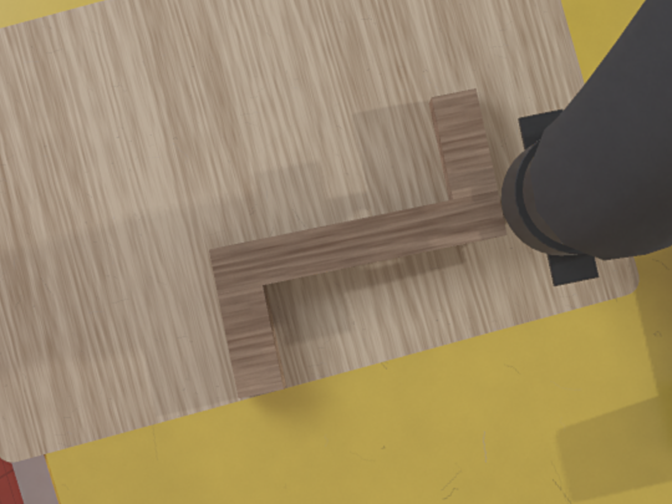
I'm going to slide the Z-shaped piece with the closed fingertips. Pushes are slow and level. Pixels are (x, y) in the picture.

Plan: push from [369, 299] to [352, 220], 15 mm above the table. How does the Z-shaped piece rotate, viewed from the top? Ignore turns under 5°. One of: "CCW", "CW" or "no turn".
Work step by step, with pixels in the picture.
In the picture, it goes mostly up.
The center of mass is at [357, 242].
The push's line passes through the center of mass.
Pushing up, through the center of mass, slides it with almost no turn.
Answer: no turn
